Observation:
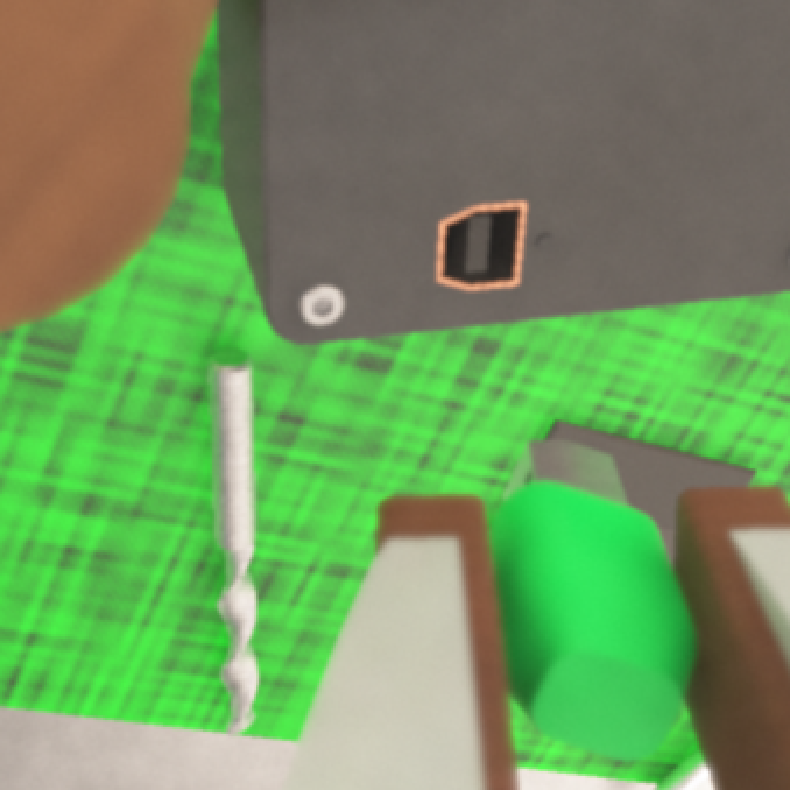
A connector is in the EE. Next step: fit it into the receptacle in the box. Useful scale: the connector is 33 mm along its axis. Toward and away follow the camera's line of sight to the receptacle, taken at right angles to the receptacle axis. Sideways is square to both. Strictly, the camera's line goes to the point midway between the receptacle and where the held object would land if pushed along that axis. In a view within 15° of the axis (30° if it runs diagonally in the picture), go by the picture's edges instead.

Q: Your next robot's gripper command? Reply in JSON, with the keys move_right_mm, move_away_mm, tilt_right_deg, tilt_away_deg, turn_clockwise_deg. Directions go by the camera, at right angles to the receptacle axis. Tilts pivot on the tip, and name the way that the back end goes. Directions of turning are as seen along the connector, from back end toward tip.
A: {"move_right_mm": 5.1, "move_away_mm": -5.2, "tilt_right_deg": 7, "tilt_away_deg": 19, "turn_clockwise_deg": -20}
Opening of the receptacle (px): (480, 248)
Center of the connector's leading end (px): (554, 481)
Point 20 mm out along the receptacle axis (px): (548, 355)
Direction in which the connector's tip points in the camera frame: [0.00, -0.36, 0.93]
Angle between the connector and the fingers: 0 deg
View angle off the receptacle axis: 34 deg
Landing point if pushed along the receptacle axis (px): (458, 309)
